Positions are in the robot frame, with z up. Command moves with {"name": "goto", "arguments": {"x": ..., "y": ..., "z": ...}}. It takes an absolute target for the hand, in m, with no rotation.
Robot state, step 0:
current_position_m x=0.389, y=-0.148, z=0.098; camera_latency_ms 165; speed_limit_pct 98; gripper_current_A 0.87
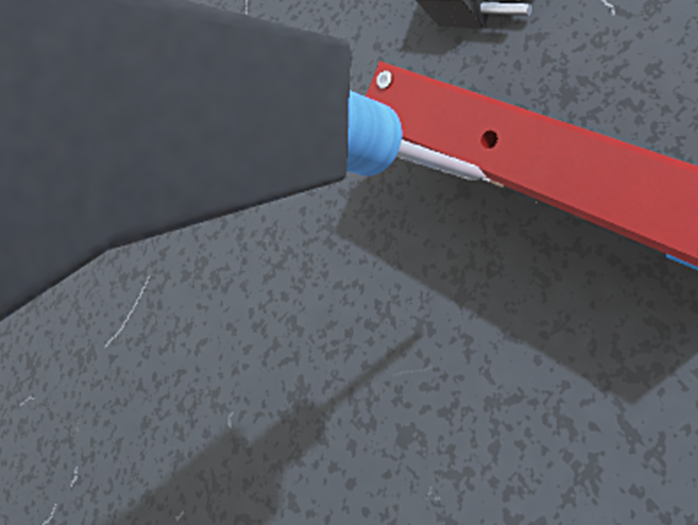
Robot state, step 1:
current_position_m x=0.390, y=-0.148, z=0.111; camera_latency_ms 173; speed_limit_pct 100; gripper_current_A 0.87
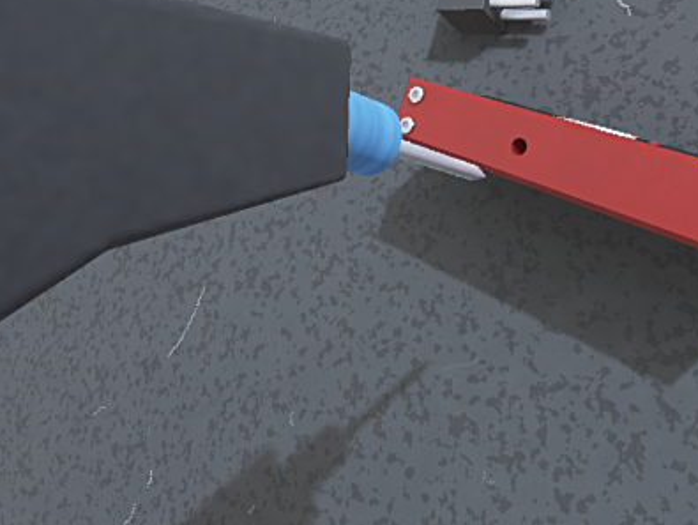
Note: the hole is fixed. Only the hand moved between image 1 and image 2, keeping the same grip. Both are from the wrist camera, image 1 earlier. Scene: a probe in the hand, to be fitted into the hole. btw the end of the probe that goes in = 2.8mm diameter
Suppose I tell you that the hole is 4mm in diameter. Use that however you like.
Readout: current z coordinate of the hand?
0.111 m
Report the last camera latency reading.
173 ms
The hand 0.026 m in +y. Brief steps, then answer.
Now at x=0.390, y=-0.148, z=0.111
Move by x=0.000, y=0.026, z=0.000
x: 0.390 + 0.000 = 0.390
y: -0.148 + 0.026 = -0.122
z: 0.111 + 0.000 = 0.111
So: {"name": "goto", "arguments": {"x": 0.390, "y": -0.122, "z": 0.111}}
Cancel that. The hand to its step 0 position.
{"name": "goto", "arguments": {"x": 0.389, "y": -0.148, "z": 0.098}}
